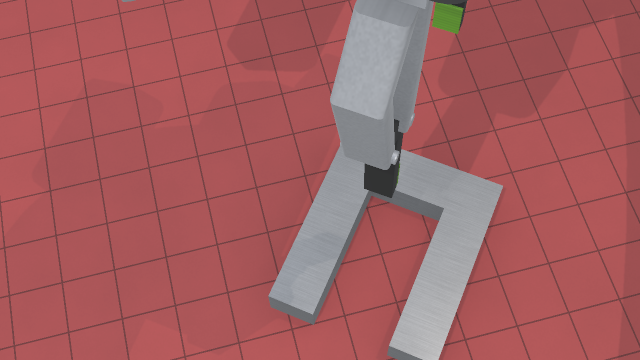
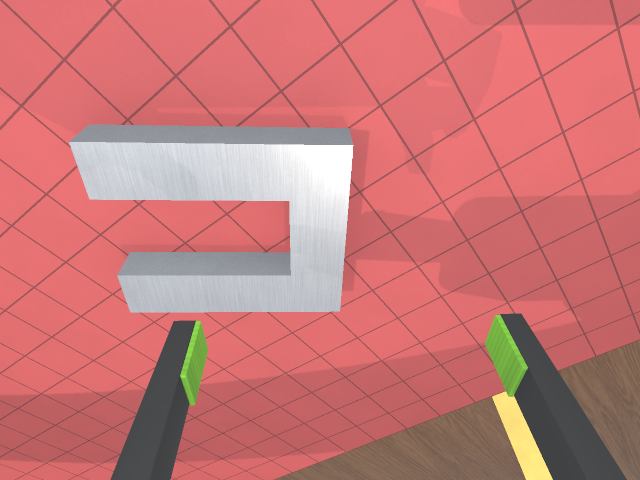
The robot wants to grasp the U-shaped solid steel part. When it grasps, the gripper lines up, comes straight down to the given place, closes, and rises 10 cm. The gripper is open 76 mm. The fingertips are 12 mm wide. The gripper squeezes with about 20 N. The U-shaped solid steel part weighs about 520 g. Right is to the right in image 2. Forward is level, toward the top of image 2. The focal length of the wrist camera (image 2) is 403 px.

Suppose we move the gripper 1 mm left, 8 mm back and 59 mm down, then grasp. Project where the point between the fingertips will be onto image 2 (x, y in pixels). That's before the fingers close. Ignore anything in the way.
[331, 229]

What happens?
It's held firmly, and lifts cleanly.

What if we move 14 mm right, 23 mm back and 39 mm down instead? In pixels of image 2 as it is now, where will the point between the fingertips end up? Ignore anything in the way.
[373, 291]

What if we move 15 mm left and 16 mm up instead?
[292, 386]

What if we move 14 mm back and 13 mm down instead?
[342, 328]

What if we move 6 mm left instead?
[324, 332]
